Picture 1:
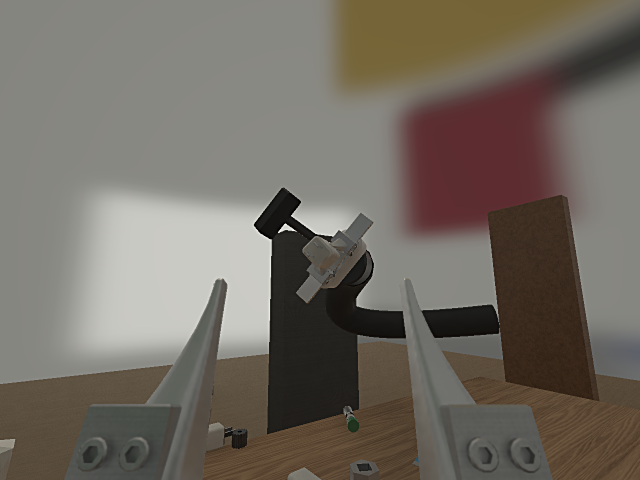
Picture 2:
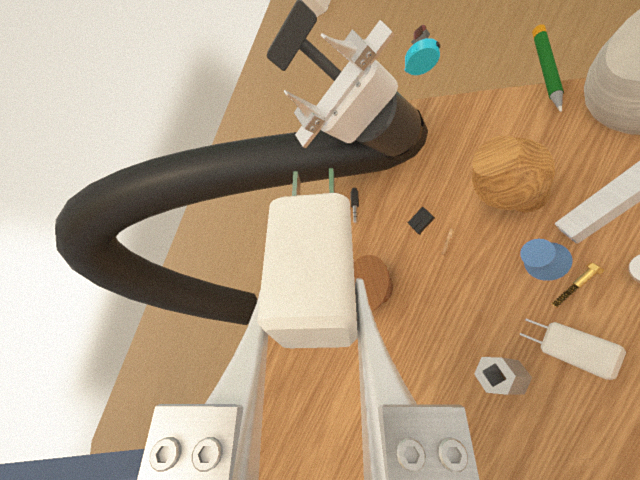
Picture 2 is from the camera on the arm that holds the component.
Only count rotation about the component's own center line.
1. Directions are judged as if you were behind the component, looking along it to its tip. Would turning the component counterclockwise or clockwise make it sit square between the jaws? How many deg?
Clockwise, 7°

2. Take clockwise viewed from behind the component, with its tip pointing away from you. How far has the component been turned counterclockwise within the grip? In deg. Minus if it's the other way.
7

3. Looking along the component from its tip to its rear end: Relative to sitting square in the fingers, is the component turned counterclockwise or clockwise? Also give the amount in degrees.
Clockwise, 7°

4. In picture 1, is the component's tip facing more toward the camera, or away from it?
Toward

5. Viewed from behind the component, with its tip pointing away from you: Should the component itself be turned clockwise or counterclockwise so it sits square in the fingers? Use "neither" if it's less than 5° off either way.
Clockwise
